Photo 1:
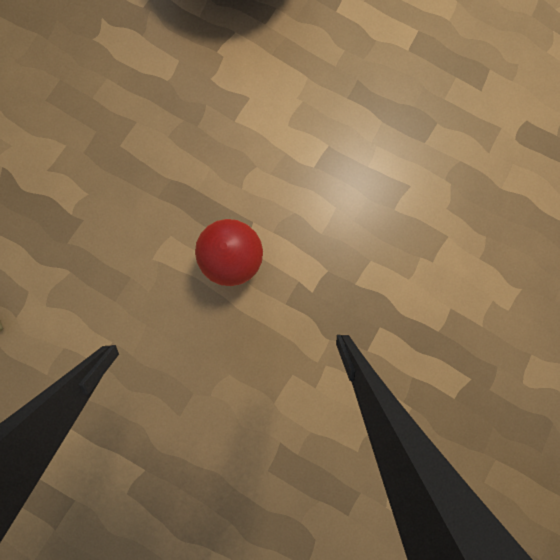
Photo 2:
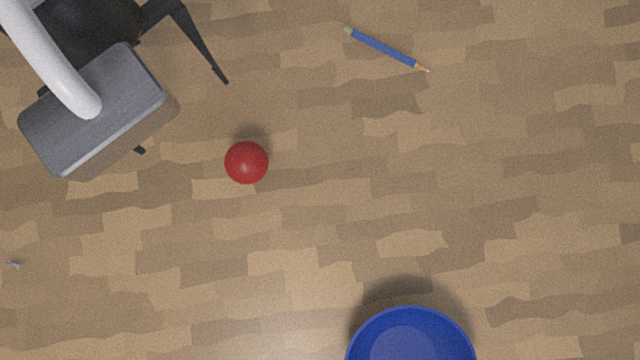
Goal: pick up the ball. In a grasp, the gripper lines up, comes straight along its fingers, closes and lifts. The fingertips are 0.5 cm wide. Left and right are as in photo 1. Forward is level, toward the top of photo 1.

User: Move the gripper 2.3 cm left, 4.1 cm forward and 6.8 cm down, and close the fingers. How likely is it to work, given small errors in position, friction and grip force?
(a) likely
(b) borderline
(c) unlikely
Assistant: b
